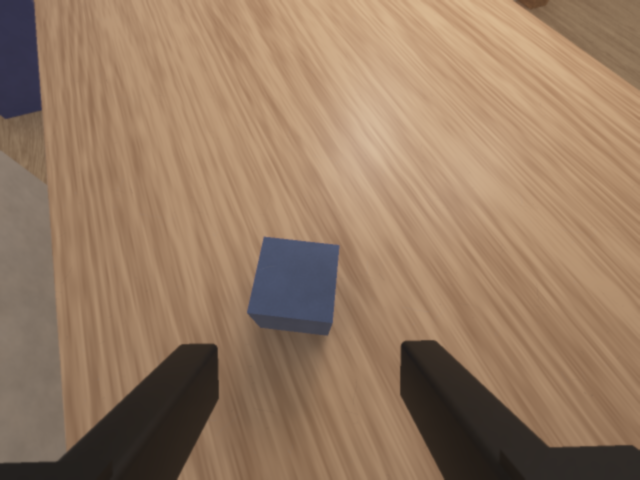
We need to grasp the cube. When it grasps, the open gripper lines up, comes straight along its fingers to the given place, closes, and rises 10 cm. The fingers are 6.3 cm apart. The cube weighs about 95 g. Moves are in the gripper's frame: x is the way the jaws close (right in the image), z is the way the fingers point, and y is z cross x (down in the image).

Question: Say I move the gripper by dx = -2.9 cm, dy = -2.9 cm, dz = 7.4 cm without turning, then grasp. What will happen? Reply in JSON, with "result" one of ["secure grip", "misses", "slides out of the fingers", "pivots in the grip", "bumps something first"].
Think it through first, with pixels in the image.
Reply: Open fingertips: (207, 260) and (313, 259)
Their height above the table: 4.7 cm
Way in: a finger hits the cube at (333, 277).
Answer: {"result": "bumps something first"}

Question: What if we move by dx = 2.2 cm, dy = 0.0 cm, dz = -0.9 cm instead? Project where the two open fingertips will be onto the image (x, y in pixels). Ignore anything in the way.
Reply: (279, 385) and (474, 381)

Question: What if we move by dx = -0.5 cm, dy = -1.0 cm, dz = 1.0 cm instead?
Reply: (214, 332) and (379, 330)

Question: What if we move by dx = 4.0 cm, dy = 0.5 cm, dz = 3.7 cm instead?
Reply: (328, 339) and (456, 337)

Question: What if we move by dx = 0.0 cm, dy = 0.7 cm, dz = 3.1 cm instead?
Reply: (242, 350) and (379, 348)

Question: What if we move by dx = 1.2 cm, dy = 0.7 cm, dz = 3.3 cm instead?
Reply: (267, 348) and (402, 346)

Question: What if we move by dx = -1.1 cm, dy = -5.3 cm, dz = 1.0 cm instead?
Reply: (194, 218) and (364, 218)

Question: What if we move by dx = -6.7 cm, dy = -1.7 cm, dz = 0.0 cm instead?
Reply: (16, 326) and (206, 324)
